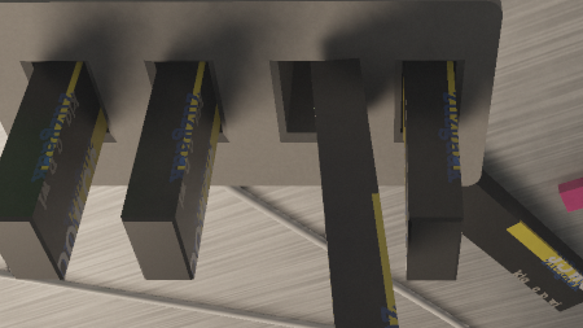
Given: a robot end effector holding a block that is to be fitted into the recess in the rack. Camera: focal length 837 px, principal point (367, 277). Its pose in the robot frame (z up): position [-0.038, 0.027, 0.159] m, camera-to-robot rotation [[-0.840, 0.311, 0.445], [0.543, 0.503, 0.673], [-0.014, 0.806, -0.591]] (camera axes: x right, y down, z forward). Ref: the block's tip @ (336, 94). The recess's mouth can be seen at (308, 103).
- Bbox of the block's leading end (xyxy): [313, 58, 358, 127]
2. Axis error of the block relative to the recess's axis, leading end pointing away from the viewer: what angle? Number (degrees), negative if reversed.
1
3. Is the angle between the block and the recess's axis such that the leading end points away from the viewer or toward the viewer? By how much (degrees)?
1° away
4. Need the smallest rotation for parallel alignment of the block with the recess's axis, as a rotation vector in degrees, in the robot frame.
[3, 6, 0]
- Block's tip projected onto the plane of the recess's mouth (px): (337, 85)
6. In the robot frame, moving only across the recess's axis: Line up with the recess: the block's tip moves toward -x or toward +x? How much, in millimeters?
7 mm +x
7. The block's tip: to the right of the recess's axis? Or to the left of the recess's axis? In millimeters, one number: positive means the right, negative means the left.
5
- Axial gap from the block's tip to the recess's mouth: 2 mm
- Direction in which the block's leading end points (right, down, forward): [-0.10, -0.80, 0.59]
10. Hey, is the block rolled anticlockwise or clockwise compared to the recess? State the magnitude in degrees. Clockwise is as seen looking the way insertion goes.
0°
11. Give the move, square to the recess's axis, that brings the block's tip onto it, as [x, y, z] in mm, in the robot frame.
[6.6, 0.6, 0.0]
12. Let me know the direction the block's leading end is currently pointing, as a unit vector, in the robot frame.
[0.10, -0.06, -0.99]
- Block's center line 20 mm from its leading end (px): (346, 180)
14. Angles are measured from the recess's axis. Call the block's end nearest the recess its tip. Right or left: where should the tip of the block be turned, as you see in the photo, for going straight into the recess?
right
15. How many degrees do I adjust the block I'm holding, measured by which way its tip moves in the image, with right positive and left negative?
7°
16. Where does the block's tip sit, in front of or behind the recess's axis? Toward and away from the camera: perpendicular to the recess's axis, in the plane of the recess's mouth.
In front
